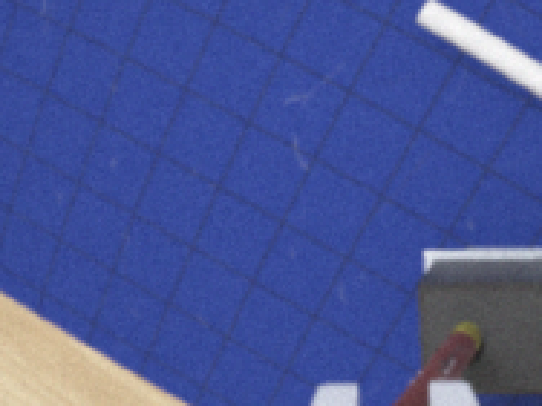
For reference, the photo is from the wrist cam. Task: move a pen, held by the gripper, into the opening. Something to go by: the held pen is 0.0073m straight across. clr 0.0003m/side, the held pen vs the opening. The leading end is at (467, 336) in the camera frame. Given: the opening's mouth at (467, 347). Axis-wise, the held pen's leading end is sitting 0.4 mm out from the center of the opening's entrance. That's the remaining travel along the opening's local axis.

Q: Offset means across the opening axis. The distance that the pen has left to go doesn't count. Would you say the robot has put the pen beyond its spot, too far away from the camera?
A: No

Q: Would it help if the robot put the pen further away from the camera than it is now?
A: Yes

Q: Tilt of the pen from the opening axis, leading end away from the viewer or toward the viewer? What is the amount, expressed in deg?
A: 0°

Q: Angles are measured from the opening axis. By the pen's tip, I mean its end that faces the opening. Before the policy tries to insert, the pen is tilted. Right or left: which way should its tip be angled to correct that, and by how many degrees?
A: Left, 5 degrees

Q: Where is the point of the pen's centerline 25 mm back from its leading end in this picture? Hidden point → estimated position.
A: (448, 363)

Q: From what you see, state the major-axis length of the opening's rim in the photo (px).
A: 32

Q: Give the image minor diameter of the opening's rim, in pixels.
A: 30

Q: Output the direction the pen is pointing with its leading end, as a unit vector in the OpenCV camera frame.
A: [0.24, -0.23, 0.94]

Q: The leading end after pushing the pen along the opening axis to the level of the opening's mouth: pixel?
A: (467, 335)

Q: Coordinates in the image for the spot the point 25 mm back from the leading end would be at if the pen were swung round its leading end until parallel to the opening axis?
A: (458, 367)
